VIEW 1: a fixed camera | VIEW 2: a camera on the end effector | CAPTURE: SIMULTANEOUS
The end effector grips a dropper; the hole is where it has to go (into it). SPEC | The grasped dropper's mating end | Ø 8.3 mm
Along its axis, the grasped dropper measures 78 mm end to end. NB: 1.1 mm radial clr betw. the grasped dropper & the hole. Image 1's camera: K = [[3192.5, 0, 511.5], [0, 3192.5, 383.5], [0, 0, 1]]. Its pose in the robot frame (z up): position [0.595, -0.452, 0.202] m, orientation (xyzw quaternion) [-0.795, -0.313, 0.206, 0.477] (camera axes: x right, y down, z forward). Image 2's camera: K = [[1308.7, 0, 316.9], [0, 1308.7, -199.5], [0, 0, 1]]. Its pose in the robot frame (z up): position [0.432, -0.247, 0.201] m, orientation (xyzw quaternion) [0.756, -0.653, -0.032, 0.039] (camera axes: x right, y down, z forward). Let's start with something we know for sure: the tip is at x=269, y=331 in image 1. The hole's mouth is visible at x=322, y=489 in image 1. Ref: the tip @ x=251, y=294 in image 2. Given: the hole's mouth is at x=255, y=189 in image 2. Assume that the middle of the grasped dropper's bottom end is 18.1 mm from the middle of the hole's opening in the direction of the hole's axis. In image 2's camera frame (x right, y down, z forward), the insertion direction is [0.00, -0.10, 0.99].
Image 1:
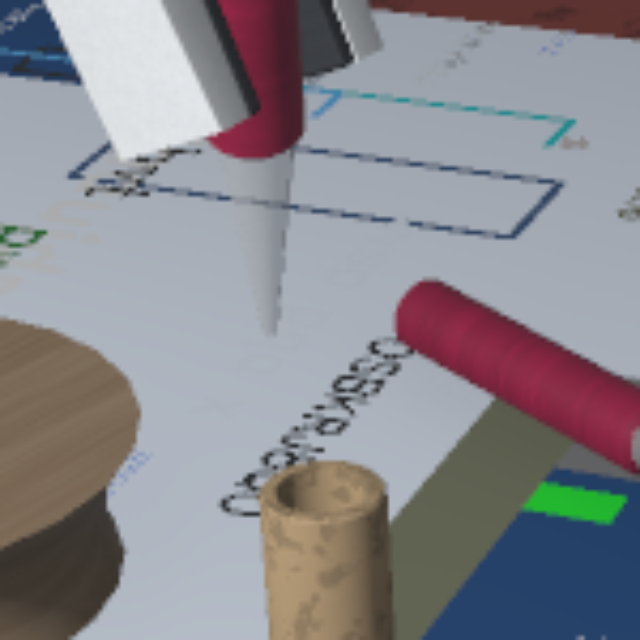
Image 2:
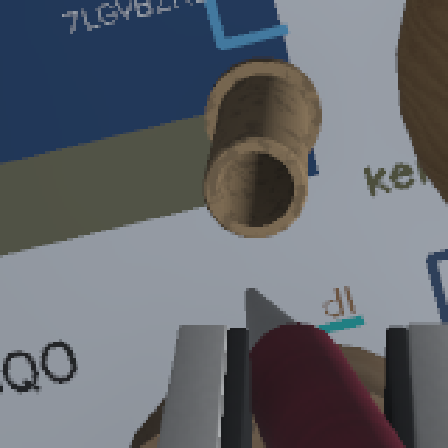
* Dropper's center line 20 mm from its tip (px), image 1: x=259, y=188
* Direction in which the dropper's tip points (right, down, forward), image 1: [0.00, 0.73, 0.68]
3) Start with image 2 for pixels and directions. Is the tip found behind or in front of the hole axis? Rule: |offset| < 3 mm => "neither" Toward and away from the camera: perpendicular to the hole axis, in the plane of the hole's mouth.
Behind
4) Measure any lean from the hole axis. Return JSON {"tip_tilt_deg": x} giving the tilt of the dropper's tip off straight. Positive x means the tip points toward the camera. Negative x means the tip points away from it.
{"tip_tilt_deg": -11}
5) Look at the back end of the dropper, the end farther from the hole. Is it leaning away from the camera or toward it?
Toward it
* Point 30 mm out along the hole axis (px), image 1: x=306, y=242
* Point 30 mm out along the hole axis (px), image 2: x=243, y=295
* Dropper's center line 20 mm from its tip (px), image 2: x=279, y=349
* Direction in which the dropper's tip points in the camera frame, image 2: [-0.20, 0.08, 0.98]
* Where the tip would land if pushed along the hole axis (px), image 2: x=257, y=230
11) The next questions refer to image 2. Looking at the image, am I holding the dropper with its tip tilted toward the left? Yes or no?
Yes
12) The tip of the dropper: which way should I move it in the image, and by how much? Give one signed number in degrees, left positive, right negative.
-10°
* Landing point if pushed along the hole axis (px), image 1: x=280, y=476
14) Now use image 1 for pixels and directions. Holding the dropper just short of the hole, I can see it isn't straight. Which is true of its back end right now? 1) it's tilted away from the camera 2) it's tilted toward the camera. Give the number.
2
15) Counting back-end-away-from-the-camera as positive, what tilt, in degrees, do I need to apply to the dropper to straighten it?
15 degrees
